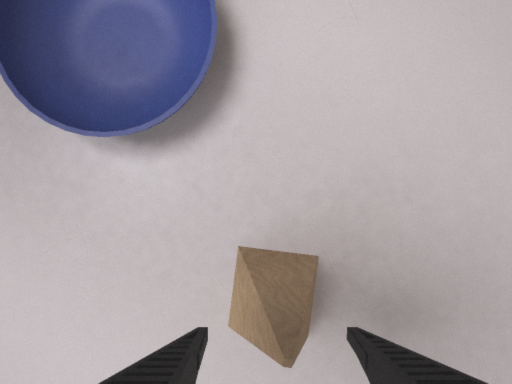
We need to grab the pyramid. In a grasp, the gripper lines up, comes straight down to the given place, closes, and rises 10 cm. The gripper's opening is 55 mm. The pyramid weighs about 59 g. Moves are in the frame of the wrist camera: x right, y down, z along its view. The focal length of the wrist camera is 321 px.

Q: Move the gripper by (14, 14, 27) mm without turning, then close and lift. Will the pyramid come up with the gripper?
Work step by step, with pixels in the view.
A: Open fingertips: (245, 337) and (359, 337)
Their height above the table: 64 mm
Way in: clear.
The fingers overlap it by 27 mm from their tips.
Width at the pads: 18 mm
Once gripped, the pads press on it about 15° from head-on.
Weight: about 59 g
Center of mass: (275, 303), 2 mm horizontally from the middle of where it's gripped
The pads can hold that.
Answer: Yes.
